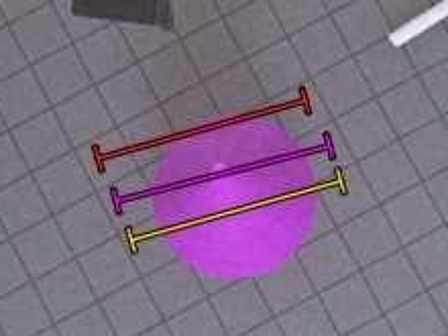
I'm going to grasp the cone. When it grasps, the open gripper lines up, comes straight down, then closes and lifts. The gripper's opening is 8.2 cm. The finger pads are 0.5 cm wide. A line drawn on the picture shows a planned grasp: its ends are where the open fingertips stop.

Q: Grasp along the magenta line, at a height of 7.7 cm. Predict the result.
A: It's held firmly, and lifts cleanly.
